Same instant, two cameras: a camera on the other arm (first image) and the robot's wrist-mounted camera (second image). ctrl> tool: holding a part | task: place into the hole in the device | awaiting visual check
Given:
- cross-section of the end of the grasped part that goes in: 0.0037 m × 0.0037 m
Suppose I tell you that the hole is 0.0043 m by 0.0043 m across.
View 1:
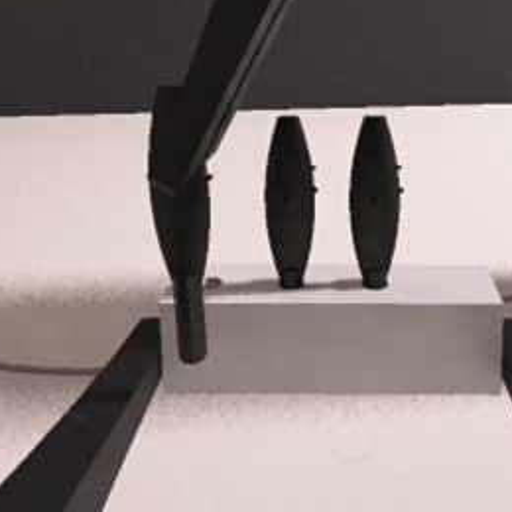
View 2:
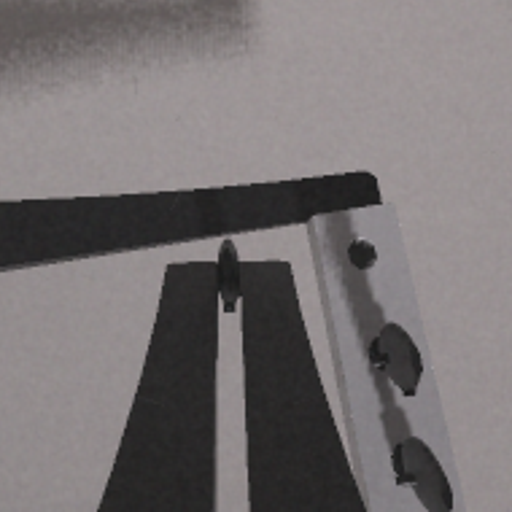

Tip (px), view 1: (193, 356)
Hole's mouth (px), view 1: (208, 283)
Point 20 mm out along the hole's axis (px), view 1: (204, 170)
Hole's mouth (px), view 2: (362, 254)
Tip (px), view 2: (230, 287)
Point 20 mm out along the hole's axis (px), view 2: (379, 244)
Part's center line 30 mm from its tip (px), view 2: (228, 270)
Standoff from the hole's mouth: 0.0 cm
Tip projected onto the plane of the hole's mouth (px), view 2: (230, 287)
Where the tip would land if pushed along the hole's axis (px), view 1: (193, 358)
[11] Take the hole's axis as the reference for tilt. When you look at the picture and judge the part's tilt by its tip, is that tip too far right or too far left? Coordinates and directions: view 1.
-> The tip is too far right.
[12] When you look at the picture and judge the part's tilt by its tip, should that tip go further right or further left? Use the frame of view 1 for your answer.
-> The tip should go further left.
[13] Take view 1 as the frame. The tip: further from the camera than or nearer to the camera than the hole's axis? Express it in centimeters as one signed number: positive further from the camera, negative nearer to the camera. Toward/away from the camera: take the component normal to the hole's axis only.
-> -2.1
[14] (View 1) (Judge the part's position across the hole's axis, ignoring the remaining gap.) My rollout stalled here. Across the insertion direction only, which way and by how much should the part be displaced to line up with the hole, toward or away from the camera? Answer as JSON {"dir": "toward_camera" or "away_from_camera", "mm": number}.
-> {"dir": "away_from_camera", "mm": 21}
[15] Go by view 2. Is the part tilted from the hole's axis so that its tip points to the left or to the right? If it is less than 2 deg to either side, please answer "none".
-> none
